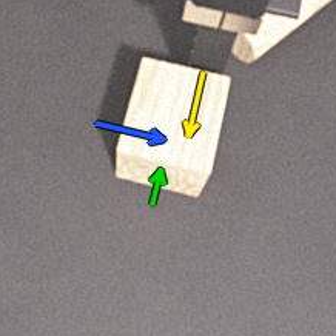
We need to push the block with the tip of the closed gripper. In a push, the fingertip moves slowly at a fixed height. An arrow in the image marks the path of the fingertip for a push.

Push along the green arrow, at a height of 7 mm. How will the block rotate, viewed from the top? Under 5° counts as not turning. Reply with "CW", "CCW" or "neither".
neither
